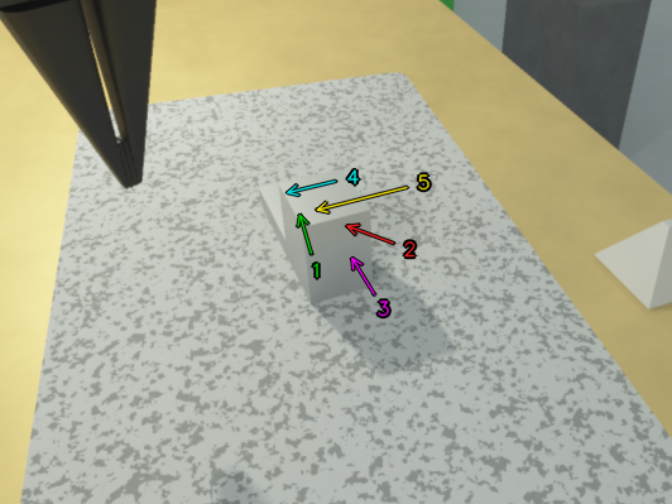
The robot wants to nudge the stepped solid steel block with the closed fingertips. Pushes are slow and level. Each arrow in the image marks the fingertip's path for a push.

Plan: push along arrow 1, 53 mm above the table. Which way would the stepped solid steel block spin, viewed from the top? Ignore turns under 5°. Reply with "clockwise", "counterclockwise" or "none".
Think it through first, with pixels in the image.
The push goes from [311, 253] to [300, 215].
In the image, it goes mostly up.
The center of mass is at [318, 229]. Projected to the push's height, it's at [315, 192].
The push's line passes left of the center of mass.
Pushing up, left of the center of mass, turns it clockwise.
Answer: clockwise
